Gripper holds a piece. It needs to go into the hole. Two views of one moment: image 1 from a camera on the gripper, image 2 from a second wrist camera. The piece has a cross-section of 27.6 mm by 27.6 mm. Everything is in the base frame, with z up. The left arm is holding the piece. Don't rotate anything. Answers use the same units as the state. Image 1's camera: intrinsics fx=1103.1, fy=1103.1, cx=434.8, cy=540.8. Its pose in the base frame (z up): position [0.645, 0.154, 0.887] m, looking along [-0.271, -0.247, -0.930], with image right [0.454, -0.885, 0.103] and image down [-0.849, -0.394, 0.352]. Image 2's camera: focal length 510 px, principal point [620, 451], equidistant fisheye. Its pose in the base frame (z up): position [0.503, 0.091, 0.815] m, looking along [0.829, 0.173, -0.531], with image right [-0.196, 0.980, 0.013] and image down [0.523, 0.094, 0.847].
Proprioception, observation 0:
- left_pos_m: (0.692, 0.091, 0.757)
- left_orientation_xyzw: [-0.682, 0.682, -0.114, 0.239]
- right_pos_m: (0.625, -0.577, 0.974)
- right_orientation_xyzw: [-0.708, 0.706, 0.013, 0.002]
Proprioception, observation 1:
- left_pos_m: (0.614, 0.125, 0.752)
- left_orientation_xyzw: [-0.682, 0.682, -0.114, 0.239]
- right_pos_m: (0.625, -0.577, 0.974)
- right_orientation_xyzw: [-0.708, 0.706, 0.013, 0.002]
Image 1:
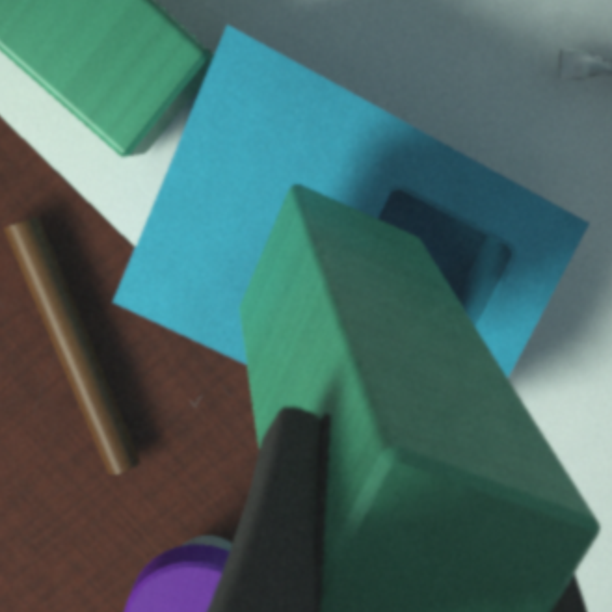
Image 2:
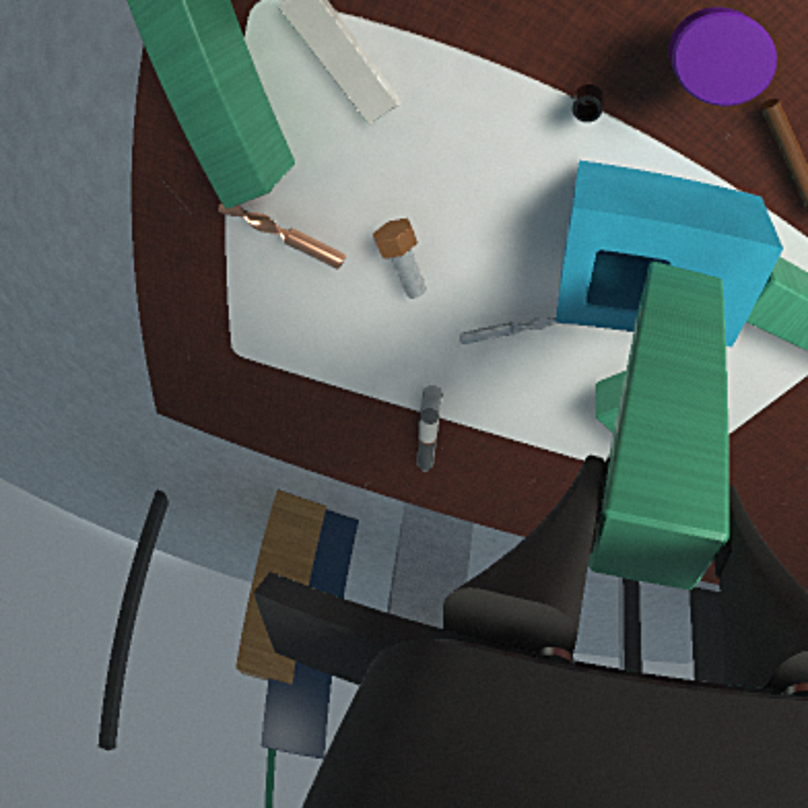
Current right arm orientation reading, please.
[-0.708, 0.706, 0.013, 0.002]

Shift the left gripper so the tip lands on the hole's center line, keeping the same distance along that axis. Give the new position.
(0.620, 0.106, 0.752)
